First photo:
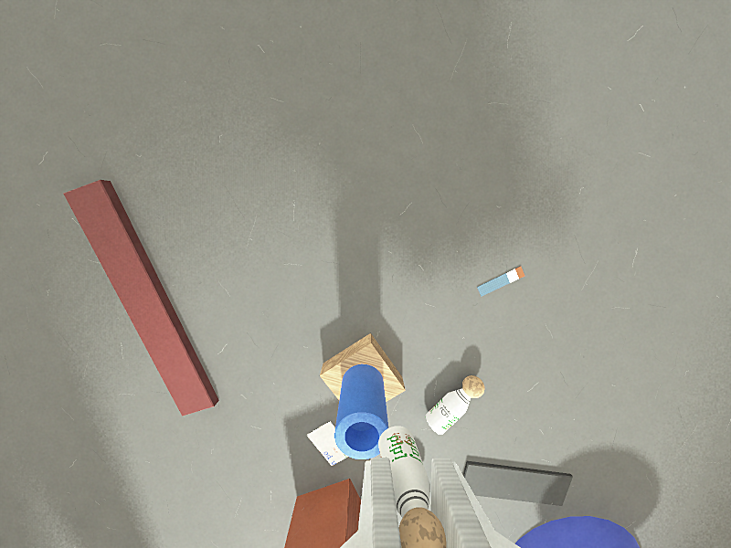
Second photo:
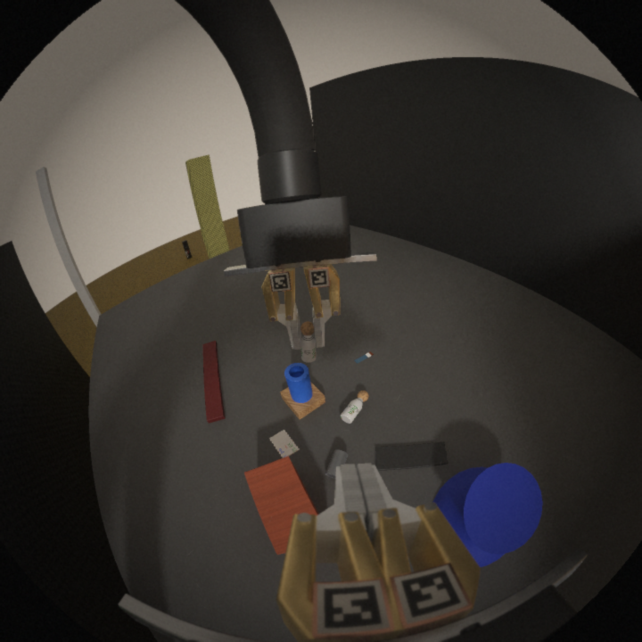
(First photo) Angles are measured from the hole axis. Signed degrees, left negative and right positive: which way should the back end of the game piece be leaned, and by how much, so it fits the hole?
-5.2°
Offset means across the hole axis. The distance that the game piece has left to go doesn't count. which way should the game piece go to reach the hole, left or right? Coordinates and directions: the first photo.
left
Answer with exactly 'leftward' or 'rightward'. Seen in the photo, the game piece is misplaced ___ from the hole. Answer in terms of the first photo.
rightward
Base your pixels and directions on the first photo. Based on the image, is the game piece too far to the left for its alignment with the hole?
No
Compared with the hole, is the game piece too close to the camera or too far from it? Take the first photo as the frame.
Too close
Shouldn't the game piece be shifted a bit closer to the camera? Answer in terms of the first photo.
No
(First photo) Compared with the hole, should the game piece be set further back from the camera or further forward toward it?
Further back
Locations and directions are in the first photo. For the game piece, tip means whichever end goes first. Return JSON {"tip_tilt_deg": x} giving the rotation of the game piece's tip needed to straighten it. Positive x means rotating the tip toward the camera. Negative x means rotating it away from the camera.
{"tip_tilt_deg": 3.9}
